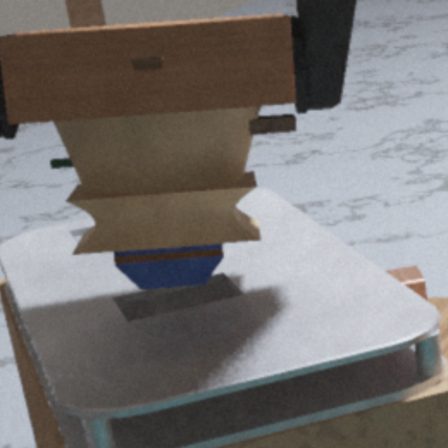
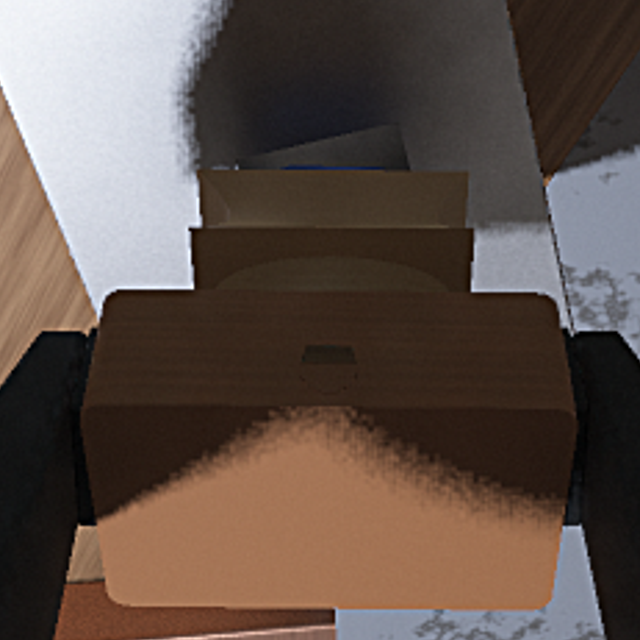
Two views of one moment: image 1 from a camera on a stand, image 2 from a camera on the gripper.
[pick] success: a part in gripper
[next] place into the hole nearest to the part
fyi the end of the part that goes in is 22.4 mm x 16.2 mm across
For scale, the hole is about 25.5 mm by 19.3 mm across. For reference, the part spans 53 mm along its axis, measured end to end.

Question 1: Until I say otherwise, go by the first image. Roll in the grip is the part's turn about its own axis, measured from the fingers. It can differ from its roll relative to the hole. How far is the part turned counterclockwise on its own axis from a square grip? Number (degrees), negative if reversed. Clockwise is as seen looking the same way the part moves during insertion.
0

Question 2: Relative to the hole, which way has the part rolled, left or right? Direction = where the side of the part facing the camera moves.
Left

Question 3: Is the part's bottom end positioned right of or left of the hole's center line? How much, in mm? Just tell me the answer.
0 mm

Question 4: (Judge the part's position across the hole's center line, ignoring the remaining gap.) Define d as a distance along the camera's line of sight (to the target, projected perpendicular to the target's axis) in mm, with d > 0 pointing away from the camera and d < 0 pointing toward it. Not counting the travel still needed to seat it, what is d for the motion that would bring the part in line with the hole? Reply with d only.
3

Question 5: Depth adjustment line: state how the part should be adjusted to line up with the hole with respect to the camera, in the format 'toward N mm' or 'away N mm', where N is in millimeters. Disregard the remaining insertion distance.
away 3 mm

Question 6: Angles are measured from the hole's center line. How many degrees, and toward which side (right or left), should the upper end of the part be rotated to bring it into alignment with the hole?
5° to the left

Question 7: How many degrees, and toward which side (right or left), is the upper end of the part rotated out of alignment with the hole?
5° to the right

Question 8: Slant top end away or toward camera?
toward

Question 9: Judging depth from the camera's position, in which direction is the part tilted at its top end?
Away from the camera's position
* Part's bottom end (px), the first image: (173, 282)
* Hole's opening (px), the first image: (177, 296)
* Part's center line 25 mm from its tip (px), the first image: (161, 164)
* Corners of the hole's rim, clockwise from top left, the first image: (112, 297), (223, 272), (245, 294), (127, 322)
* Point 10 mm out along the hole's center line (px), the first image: (169, 251)
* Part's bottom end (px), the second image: (333, 190)
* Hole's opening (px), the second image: (331, 190)
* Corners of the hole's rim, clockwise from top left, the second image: (236, 160), (398, 121), (423, 218), (267, 255)
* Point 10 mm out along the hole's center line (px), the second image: (336, 233)
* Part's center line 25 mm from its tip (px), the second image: (331, 323)
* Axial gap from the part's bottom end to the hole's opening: 4 mm
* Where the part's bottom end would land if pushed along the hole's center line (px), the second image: (331, 172)
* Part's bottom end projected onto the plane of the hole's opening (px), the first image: (176, 300)

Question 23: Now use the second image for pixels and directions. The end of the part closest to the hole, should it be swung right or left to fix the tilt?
It should be swung left.
